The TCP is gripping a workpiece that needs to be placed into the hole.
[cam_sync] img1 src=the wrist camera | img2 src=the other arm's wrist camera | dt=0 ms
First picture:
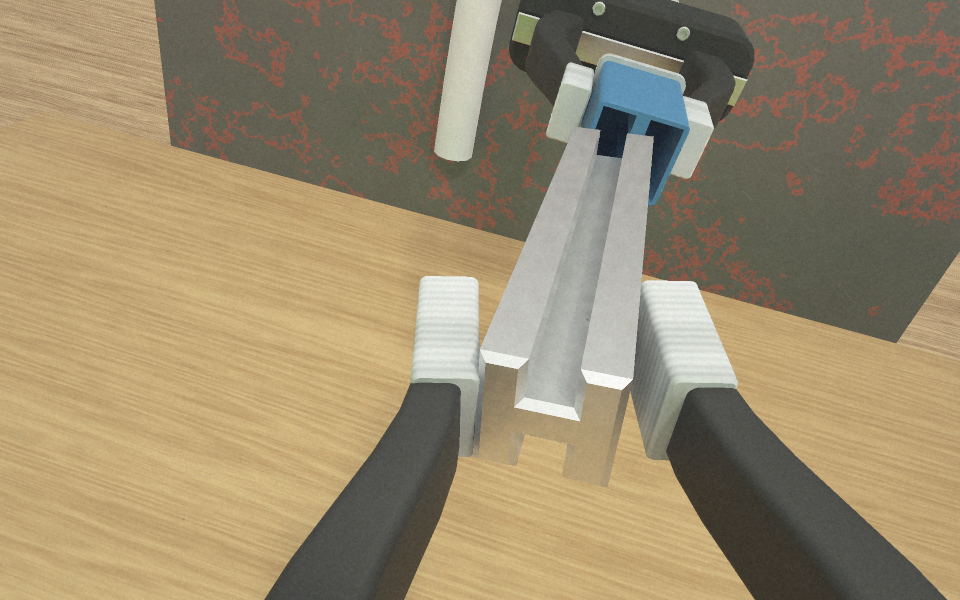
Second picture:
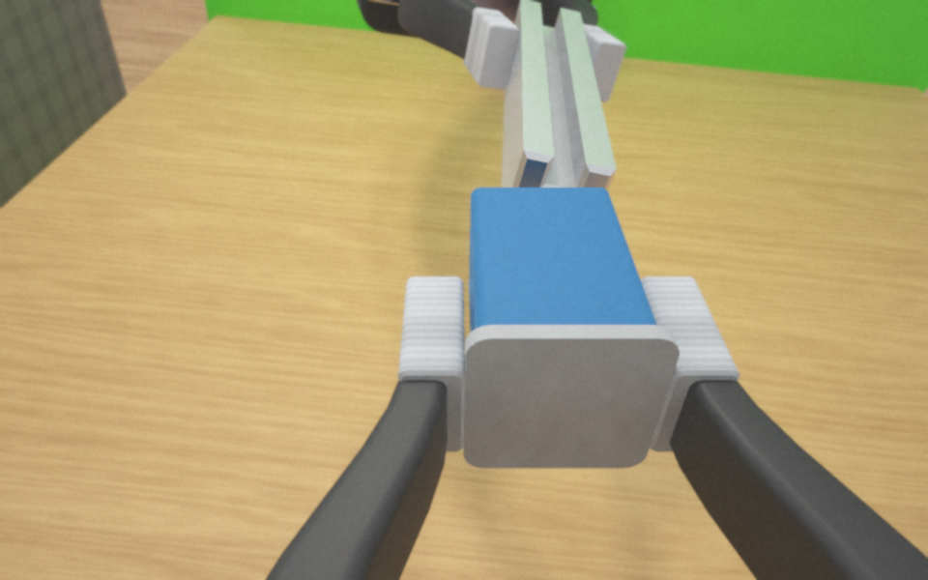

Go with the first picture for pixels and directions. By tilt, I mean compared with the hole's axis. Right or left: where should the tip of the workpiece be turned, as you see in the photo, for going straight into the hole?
left
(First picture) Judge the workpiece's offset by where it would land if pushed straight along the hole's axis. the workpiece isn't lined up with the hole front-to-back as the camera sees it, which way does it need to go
back, away from the camera
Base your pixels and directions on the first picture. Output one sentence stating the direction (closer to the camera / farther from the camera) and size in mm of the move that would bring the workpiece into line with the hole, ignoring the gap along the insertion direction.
Move it 2.5 mm farther from the camera.
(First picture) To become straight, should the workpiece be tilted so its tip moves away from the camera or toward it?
It should be tilted so its tip moves toward the camera.
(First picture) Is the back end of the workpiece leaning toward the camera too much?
Yes
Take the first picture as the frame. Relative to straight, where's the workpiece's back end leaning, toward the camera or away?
It's leaning toward the camera.
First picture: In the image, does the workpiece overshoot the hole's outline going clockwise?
No.
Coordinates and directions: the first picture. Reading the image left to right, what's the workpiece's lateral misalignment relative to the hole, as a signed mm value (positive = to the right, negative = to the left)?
-5.2 mm
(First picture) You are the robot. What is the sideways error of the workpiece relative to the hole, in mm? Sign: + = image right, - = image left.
-5.2 mm
